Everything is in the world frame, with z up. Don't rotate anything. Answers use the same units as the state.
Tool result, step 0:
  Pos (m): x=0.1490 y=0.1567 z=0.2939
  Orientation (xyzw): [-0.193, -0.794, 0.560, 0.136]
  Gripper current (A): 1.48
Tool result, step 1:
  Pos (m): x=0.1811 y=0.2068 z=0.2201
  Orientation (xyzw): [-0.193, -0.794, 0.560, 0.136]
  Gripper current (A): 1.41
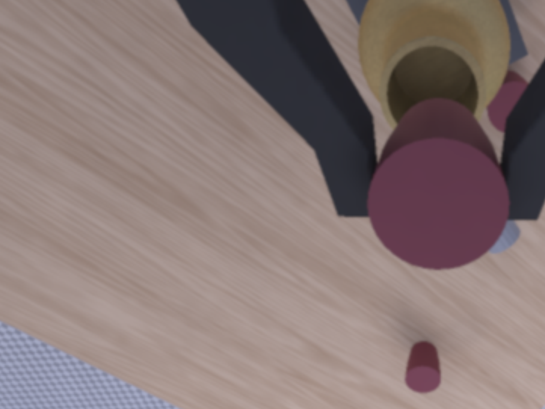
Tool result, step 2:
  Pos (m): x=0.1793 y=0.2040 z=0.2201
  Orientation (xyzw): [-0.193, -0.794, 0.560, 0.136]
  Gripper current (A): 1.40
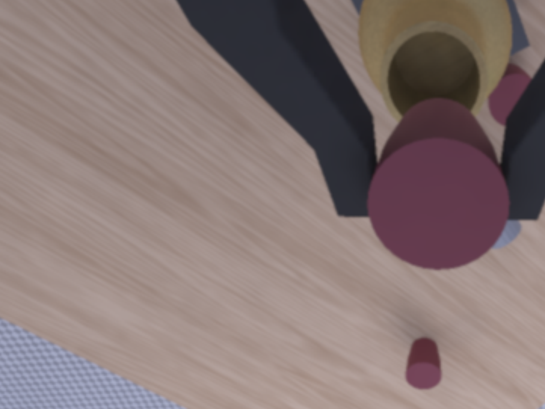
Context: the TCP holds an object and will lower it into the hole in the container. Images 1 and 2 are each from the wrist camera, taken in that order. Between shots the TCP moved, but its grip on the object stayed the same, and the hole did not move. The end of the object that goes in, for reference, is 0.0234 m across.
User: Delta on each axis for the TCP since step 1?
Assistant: x=-0.0018 y=-0.0028 z=0.0000
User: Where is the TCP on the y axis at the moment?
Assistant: 0.2040 m
